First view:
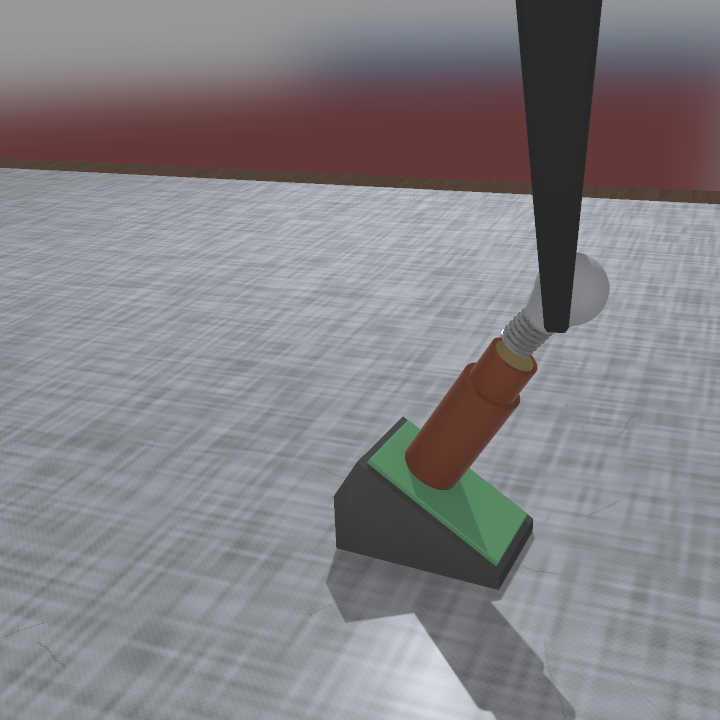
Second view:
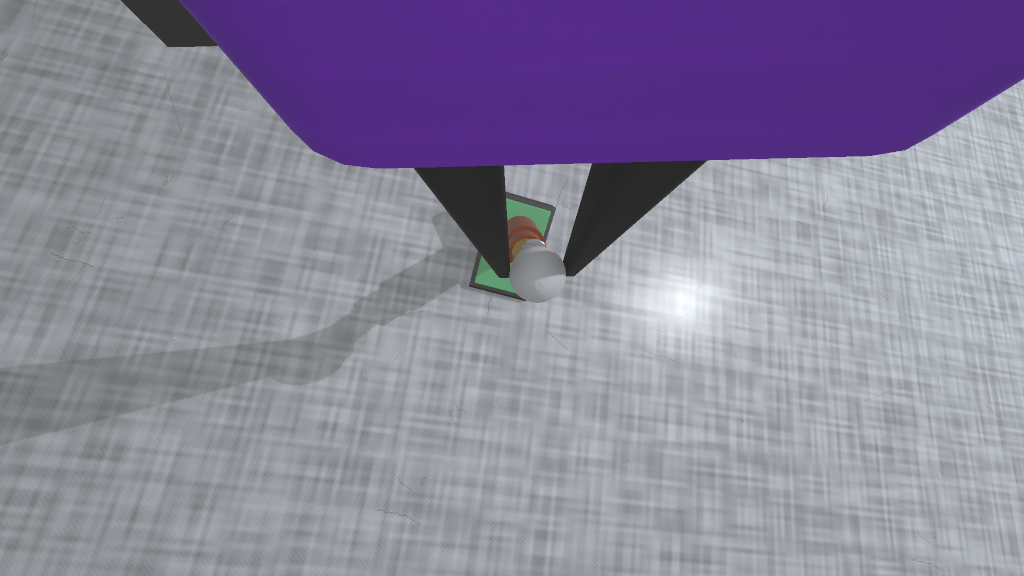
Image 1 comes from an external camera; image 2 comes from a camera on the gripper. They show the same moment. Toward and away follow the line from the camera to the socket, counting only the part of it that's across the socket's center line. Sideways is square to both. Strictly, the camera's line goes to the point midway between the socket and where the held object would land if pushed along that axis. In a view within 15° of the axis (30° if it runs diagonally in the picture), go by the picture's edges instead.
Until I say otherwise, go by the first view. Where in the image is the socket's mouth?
[514, 355]
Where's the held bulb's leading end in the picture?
[514, 343]
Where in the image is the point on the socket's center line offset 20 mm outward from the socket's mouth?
[551, 307]
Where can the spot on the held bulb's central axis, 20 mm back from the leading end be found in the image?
[558, 301]
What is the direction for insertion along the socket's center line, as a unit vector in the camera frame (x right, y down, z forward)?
[-0.44, 0.71, 0.55]
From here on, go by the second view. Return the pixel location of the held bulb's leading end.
[533, 251]
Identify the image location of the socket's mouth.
[526, 253]
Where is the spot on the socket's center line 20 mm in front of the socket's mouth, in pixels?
[530, 264]
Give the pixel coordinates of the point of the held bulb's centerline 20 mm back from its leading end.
[536, 269]
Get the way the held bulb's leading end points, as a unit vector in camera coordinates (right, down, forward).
[0.00, -0.43, 0.90]
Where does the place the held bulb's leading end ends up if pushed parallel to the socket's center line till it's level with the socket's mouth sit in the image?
[533, 250]
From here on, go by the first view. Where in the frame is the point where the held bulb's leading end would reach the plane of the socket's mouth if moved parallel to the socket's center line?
[511, 348]
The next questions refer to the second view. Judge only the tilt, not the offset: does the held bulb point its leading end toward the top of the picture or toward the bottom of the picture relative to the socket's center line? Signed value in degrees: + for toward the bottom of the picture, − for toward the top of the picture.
-8
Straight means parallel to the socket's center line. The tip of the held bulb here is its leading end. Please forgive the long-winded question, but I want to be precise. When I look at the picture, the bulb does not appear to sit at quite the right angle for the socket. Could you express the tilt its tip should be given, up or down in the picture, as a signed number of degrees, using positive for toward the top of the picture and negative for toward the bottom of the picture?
-8°
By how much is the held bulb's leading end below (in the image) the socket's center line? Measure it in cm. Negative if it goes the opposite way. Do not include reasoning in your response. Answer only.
-0.1
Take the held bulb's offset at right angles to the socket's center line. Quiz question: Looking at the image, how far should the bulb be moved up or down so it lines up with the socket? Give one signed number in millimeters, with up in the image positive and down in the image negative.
-1 mm
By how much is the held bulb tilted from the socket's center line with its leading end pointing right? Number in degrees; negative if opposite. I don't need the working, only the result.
2
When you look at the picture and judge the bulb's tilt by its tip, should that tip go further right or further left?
The tip should go further left.
